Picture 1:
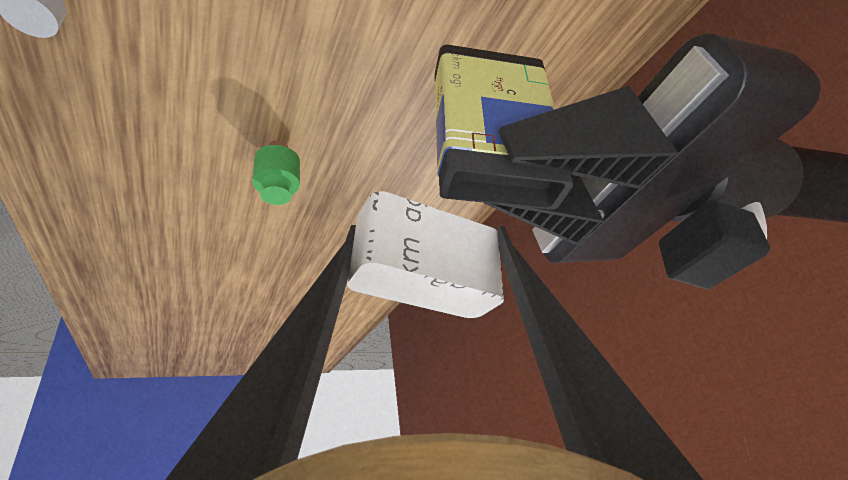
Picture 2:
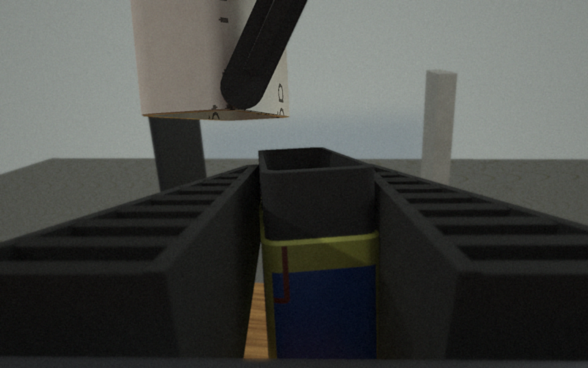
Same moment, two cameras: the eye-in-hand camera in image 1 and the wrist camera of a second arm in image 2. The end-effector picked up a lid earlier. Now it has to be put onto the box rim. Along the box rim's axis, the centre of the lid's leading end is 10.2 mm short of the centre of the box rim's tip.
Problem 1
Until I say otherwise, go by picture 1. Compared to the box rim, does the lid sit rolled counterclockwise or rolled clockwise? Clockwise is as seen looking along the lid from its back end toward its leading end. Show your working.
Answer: Across its leading end, its midline runs from (363, 205) to (487, 244)
Matched to the box rim, that would run from (359, 217) to (495, 233)
So it's rolled about 17° clockwise
Answer: Clockwise

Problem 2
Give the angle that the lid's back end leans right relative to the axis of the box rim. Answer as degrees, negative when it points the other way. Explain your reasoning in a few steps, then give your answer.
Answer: Leading end at (429, 225)
30 mm back along its center line: (427, 286)
If it were straight, that would be at (429, 287)
The difference has a component of 2.1 px left
At about 2.48 px/mm, that's 2.1 / 2.48 = 0.8 mm
Its back end leans asin(0.8 / 30) = 2° that way, so its leading end points right
Answer: -2

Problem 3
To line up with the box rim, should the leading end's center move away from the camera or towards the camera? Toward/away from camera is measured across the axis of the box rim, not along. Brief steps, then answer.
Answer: Picture 1: leading end at (429, 225), box rim at (505, 190)
Picture 2: leading end at (230, 116), box rim at (300, 156)
Let g be the gap along the axis, d the offset away from picture 1's camera, and s the offset to the right in picture 1
s ≈ -34.1 mm
In picture 1 it looks 10.1 mm out along the axis: 0.77 g + 0.63 d + 0.08 s = 10.1
In picture 2 it looks -20.5 mm across the axis (right is positive): -0.92 d + 0.4 s = -20.5
Solving: g = 10.6 mm, d = 7.5 mm
Answer: Towards

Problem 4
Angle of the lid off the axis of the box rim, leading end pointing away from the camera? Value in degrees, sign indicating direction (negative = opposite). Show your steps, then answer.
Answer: If it were straight, the lid would be seen about 55° from end-on
It's seen about 54° from end-on
Its back end leans 55 - 54 = 1° towards the camera, so its leading end points away from the camera
Answer: 1

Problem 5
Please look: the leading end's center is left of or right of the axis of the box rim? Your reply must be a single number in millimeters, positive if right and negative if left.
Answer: -34.1

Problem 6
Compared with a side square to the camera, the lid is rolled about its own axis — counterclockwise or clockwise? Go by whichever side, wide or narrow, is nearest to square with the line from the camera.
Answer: Clockwise

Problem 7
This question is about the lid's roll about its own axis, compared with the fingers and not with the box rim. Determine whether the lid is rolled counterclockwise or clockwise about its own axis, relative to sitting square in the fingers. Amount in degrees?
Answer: 26° clockwise
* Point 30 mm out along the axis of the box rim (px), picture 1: (513, 249)
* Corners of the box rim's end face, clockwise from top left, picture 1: (447, 167), (575, 182), (556, 210), (438, 197)
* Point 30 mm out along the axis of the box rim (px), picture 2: (294, 19)
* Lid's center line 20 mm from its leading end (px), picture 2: (225, 47)
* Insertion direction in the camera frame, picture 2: [0.05, 0.99, 0.16]
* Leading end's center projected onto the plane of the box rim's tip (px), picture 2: (233, 150)
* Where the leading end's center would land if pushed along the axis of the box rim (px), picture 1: (428, 207)
